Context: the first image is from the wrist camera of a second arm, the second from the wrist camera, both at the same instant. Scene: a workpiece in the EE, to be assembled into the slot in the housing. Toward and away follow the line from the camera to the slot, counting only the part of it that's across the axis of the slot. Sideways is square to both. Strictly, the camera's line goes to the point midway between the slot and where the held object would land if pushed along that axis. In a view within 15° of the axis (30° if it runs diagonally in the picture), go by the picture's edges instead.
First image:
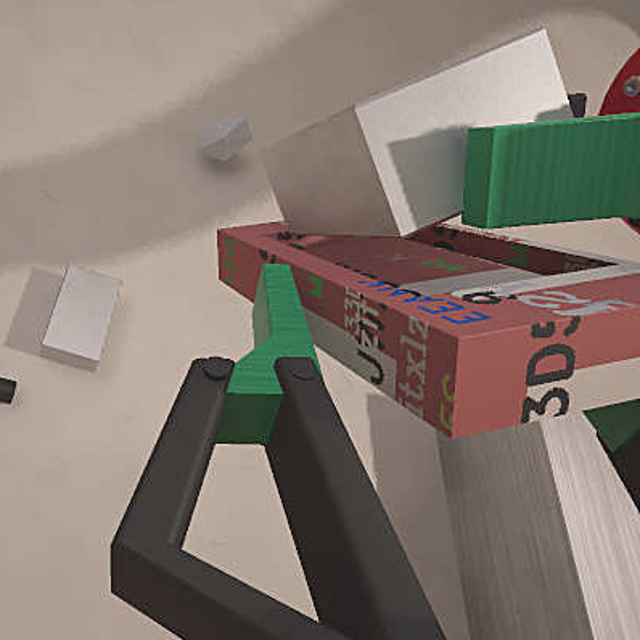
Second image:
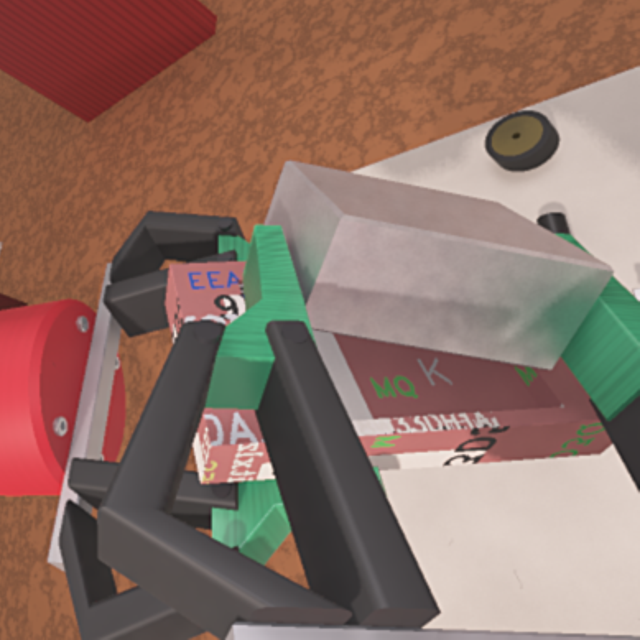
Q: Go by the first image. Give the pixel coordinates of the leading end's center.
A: [406, 207]

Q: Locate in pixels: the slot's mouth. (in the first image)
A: [404, 246]

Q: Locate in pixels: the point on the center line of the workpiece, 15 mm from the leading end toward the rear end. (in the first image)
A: [383, 143]

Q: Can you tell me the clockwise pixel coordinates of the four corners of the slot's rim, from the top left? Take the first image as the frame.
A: [261, 235], [396, 217], [620, 264], [419, 297]

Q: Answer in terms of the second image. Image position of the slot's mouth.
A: [384, 337]

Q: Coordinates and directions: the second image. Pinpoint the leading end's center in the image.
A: [386, 305]

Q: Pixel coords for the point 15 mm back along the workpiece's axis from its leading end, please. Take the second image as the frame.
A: [413, 247]

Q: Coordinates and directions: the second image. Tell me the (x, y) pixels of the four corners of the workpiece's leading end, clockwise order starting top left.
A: [258, 252], [453, 288], [543, 369], [299, 327]

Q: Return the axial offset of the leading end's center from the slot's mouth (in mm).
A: 9.7

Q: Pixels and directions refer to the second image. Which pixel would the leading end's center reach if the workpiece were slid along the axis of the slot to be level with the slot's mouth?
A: [373, 332]

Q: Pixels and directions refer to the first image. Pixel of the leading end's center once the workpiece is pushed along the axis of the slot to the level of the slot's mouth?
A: [404, 249]

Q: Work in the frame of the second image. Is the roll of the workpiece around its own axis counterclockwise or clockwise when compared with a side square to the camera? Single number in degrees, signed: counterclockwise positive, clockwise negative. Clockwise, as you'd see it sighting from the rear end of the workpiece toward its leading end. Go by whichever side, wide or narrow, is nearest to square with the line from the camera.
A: 34.3

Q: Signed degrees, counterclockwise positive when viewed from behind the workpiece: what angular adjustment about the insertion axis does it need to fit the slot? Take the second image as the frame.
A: +6.1

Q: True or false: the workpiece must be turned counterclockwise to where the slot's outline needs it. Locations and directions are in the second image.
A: True

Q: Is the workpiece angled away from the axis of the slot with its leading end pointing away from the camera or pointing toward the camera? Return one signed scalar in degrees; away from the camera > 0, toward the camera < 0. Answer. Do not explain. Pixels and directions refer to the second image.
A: -19.7

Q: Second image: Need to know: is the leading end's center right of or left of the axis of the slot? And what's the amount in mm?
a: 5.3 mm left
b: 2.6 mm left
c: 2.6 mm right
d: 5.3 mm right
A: b

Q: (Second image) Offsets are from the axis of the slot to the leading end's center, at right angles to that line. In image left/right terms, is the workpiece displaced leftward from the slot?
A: Yes

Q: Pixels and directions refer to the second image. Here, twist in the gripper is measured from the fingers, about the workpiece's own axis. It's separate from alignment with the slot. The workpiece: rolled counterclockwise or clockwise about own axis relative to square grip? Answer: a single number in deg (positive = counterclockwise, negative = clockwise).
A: 1.5
